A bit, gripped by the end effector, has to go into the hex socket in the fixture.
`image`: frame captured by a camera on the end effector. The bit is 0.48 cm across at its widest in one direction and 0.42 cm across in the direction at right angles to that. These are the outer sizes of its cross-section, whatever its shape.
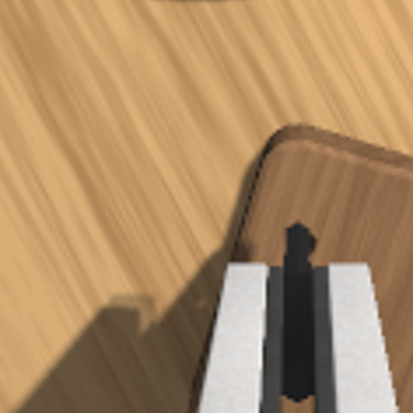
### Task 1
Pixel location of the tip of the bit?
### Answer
(297, 234)
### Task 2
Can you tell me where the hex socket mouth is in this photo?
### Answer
(302, 244)
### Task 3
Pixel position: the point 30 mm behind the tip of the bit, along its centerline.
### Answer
(297, 369)
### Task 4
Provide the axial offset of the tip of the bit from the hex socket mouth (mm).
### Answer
17 mm
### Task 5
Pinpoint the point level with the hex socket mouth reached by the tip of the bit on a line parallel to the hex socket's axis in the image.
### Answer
(297, 181)
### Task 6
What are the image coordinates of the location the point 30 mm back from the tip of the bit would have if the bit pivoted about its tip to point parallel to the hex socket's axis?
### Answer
(297, 369)
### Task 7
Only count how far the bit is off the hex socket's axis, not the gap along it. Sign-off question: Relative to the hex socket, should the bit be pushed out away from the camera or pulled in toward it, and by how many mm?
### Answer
Out away from the camera, 12 mm
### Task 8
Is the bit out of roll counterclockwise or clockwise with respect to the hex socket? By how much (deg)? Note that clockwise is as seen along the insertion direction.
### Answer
Can't tell exactly from this view: probably between 12 degrees clockwise and 21 degrees counterclockwise. A closer look or another angle would help.
